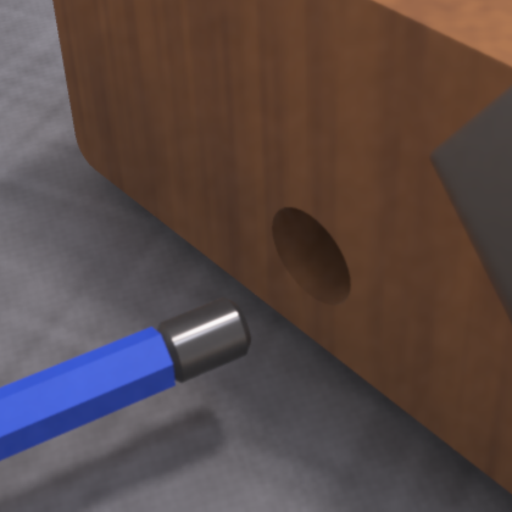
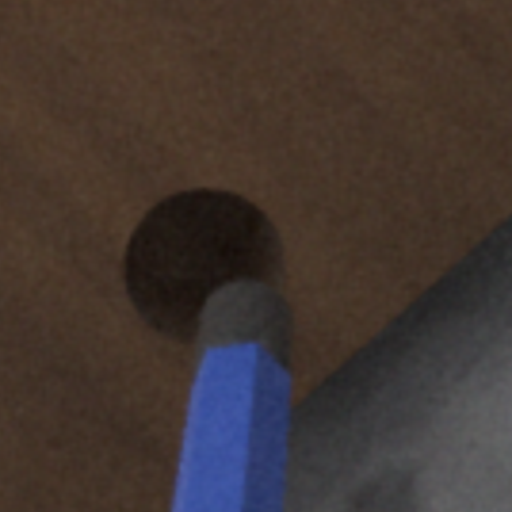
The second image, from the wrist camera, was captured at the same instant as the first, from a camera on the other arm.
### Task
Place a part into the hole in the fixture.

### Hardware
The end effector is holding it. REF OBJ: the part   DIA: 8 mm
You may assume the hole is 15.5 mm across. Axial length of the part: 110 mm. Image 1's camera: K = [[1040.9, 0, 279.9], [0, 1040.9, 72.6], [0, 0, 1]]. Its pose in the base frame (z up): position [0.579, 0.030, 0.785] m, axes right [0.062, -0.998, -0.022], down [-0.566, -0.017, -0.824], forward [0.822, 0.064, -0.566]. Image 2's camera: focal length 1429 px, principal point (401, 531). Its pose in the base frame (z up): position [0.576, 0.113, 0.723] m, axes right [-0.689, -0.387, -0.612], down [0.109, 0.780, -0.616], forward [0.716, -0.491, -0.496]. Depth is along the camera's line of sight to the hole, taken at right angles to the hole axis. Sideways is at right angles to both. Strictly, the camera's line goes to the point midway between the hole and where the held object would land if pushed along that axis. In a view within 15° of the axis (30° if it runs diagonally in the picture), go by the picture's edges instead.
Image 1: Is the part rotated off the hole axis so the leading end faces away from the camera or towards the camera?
Towards
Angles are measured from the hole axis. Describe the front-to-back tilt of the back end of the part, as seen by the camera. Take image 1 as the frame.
Leaning away from the camera
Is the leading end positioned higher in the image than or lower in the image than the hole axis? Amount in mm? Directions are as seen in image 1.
1.9 mm lower
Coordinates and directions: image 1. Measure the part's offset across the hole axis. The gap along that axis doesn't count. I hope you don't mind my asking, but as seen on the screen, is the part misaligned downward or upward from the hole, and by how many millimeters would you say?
Downward, 1.9 mm
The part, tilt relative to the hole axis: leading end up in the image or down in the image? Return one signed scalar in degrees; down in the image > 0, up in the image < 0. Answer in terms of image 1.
+13
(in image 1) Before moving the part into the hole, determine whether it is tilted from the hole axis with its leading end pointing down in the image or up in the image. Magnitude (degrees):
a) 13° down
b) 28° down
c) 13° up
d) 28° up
a
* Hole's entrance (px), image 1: (310, 256)
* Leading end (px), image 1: (240, 323)
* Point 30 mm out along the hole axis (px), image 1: (137, 379)
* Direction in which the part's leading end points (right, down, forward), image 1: [0.88, -0.28, 0.38]
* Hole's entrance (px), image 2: (205, 269)
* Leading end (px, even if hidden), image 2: (248, 317)
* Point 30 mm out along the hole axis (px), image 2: (254, 383)
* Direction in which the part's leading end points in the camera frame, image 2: [-0.03, -0.61, 0.79]
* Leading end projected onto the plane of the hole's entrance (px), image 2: (226, 269)
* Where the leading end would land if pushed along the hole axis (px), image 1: (317, 268)
